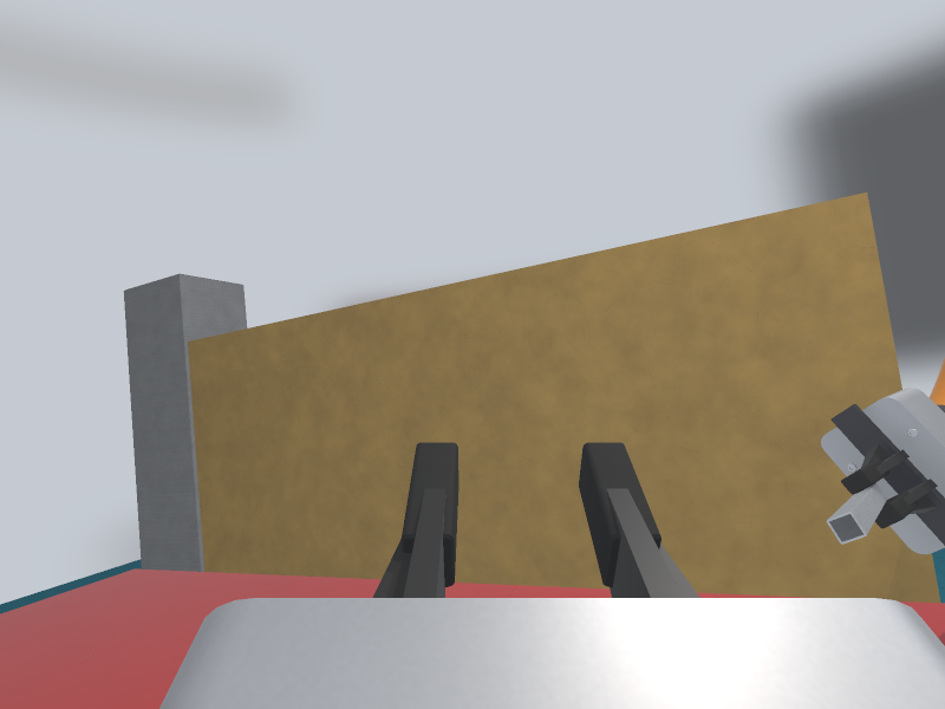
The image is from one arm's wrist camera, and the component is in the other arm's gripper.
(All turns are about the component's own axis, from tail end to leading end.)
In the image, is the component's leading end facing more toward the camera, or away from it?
toward
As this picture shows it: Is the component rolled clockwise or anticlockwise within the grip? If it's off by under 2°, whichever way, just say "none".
clockwise
